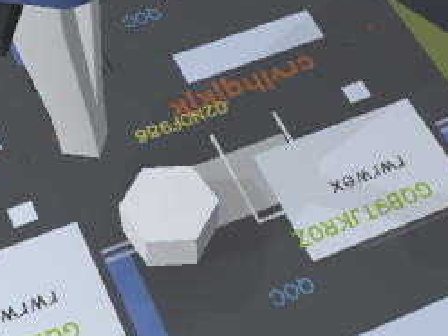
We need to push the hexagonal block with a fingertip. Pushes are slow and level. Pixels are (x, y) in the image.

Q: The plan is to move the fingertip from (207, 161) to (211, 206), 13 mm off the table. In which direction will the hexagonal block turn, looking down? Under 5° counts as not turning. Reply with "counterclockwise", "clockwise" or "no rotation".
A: clockwise
